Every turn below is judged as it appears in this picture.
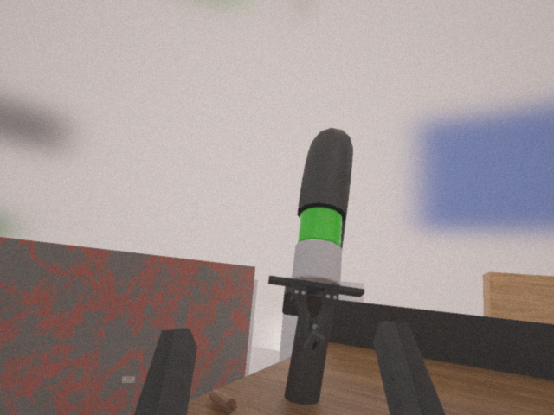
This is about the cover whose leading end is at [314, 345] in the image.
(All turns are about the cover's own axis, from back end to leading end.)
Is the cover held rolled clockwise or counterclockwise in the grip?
clockwise
